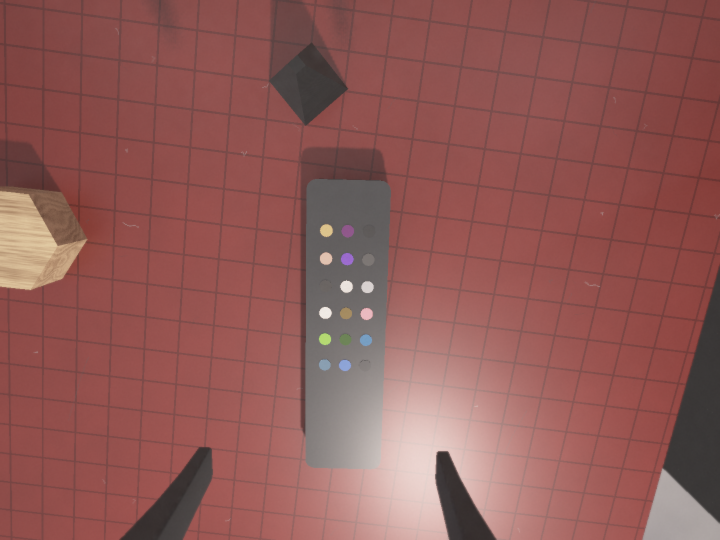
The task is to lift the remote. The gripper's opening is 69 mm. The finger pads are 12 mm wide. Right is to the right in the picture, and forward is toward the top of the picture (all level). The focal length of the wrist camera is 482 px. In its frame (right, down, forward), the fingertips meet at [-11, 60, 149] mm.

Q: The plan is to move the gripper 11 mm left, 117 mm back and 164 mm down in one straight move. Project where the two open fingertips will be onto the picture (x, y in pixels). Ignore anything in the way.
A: [278, 475] and [378, 477]

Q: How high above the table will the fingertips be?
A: -10 mm

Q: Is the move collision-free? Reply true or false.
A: false
